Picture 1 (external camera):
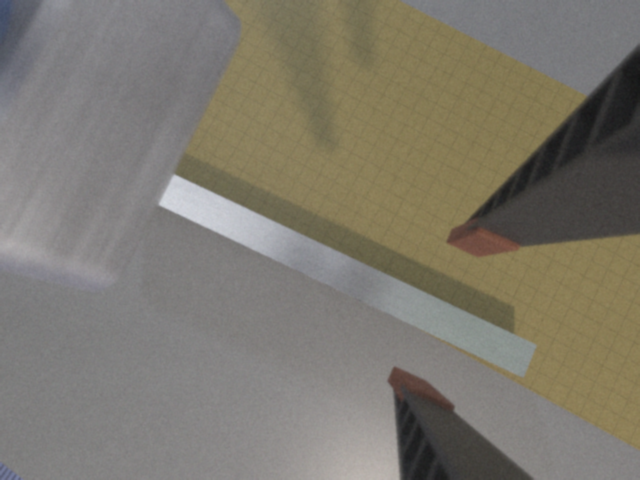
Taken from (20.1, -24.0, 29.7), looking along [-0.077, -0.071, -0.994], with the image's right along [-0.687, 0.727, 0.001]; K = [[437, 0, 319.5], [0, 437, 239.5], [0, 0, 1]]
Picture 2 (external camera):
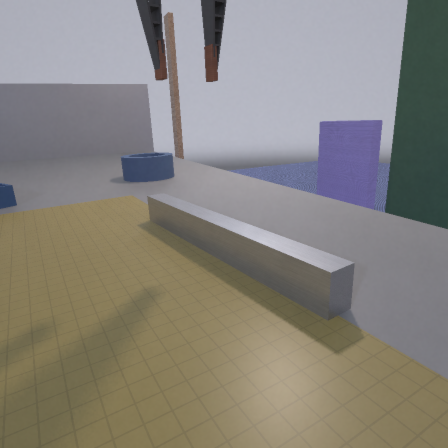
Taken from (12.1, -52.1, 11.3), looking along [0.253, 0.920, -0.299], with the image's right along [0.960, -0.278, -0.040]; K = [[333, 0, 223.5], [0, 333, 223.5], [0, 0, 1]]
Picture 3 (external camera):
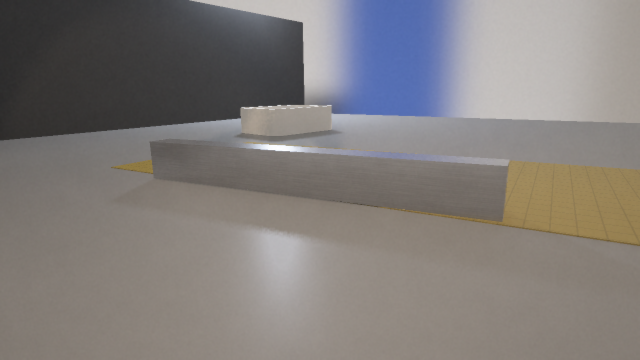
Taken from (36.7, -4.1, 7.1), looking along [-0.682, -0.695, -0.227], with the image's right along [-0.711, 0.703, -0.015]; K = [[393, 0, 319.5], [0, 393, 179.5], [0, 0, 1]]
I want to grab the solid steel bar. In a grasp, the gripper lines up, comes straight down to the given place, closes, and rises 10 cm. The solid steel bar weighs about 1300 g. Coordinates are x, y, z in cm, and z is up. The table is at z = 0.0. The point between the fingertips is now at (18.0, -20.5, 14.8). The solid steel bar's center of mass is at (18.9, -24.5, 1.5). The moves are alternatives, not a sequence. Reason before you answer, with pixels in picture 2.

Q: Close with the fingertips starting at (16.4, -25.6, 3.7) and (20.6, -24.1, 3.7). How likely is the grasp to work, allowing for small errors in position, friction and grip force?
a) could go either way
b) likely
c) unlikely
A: Open fingertips: (189, 217) and (232, 207)
Their height above the table: 3.7 cm
Way in: clear.
Between the pads: nothing. They close 0.7 cm short of it.
Answer: c

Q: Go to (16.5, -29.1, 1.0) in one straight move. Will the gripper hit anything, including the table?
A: Path of the gripper's tip: (187, 80) to (201, 262)
Height above the table: 14.8 cm to 1.0 cm
After 13.9 cm, a finger hits the solid steel bar at (228, 227).
Answer: Yes.

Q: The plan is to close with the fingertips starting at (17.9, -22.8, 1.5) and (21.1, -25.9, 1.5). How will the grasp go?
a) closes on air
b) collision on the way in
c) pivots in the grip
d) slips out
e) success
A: Open fingertips: (201, 230) and (244, 236)
Their height above the table: 1.5 cm
Way in: a finger hits the solid steel bar at (202, 213).
Answer: b

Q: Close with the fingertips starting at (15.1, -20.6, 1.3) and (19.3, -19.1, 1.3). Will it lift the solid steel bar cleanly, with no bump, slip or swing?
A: Open fingertips: (168, 228) and (207, 219)
Their height above the table: 1.3 cm
Way in: clear.
The fingers overlap it by 1.8 cm from their tips.
Width at the pads: 2.1 cm
Once gripped, the pads press on it head-on.
Weight: about 1300 g
Center of mass: (216, 234), 5.0 cm horizontally from the middle of where it's gripped
That's more twist than the pads can resist.
Answer: No.

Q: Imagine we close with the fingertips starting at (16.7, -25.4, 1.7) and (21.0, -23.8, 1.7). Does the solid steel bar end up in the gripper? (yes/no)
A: Open fingertips: (194, 238) and (235, 227)
Their height above the table: 1.7 cm
Way in: clear.
The fingers overlap it by 1.4 cm from their tips.
Width at the pads: 2.1 cm
Once gripped, the pads press on it head-on.
Weight: about 1300 g
Center of mass: (216, 234), 0.1 cm horizontally from the middle of where it's gripped
The pads can hold that.
Answer: yes

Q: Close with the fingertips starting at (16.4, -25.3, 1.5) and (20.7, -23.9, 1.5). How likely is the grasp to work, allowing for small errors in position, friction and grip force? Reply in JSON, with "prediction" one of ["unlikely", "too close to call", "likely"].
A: Open fingertips: (191, 241) and (233, 229)
Their height above the table: 1.5 cm
Way in: clear.
The fingers overlap it by 1.6 cm from their tips.
Width at the pads: 2.0 cm
Once gripped, the pads press on it head-on.
Weight: about 1300 g
Center of mass: (216, 234), 0.1 cm horizontally from the middle of where it's gripped
The pads can hold that.
Answer: {"prediction": "likely"}

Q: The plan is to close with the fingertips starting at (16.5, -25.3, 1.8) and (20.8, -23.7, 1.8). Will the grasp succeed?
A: Open fingertips: (191, 237) and (233, 226)
Their height above the table: 1.8 cm
Way in: clear.
The fingers overlap it by 1.3 cm from their tips.
Width at the pads: 2.1 cm
Once gripped, the pads press on it head-on.
Weight: about 1300 g
Center of mass: (216, 234), 0.1 cm horizontally from the middle of where it's gripped
The pads can hold that.
Answer: Yes

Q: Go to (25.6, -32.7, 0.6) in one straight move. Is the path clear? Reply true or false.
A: Path of the gripper's tip: (187, 80) to (333, 268)
Height above the table: 14.8 cm to 0.6 cm
After 16.7 cm, a finger hits the solid steel bar at (276, 235).
Answer: false
